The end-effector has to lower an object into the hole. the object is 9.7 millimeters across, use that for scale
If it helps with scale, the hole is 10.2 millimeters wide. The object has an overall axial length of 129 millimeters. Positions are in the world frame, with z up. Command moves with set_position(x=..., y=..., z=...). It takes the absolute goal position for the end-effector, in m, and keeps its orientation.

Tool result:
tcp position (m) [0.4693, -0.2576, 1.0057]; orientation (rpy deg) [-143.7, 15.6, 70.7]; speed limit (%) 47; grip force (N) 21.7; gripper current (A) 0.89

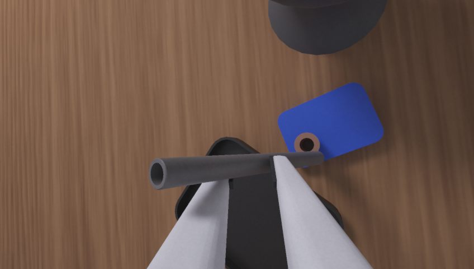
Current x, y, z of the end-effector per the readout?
[0.4693, -0.2576, 1.0057]
